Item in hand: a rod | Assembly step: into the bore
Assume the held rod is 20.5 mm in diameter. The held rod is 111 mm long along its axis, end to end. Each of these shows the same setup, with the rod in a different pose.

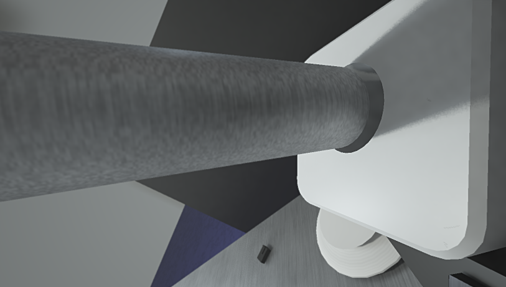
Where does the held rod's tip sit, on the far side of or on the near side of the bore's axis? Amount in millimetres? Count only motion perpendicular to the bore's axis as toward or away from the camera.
0 mm
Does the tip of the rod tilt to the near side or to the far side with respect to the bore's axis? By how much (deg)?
Far side, 11°
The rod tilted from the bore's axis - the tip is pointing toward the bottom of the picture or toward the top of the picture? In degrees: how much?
Up, 5°

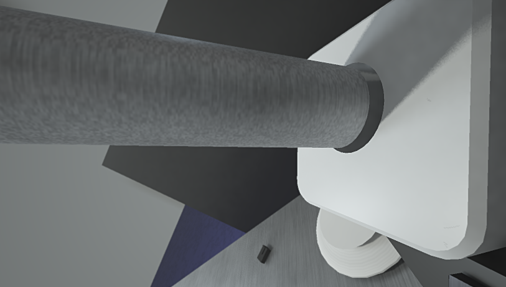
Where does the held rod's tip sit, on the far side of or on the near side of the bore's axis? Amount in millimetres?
0 mm
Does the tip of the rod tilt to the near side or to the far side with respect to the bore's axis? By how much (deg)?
0°
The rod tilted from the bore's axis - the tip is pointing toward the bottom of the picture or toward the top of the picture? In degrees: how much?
0°

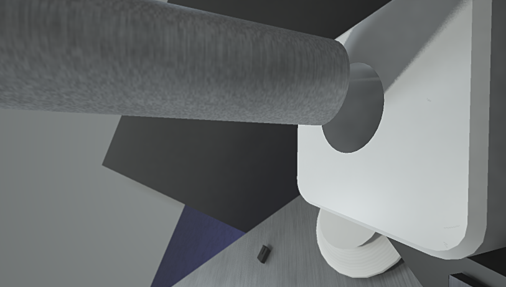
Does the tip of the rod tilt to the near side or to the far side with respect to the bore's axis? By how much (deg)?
0°
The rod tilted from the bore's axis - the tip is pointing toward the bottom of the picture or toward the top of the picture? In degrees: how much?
0°

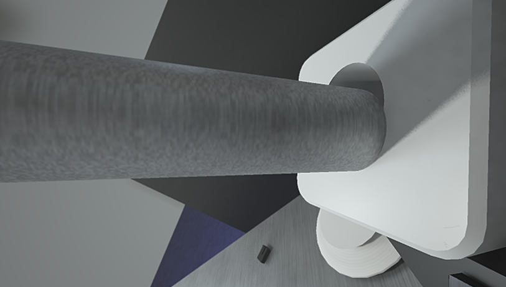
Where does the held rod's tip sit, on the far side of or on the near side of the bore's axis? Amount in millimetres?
Near side, 3 mm
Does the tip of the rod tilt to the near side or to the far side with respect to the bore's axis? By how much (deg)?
0°
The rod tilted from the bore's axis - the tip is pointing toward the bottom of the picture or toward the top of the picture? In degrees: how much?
0°

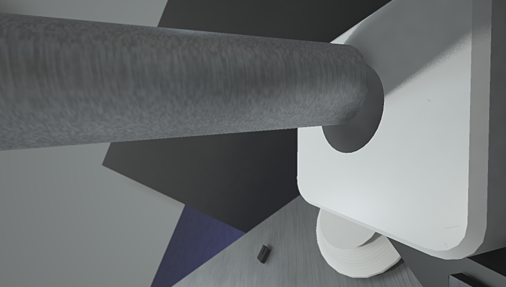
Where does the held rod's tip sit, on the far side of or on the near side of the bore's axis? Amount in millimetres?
Far side, 4 mm
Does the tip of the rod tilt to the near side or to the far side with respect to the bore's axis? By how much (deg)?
Far side, 3°
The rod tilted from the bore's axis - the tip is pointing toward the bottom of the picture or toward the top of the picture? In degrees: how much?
Up, 6°
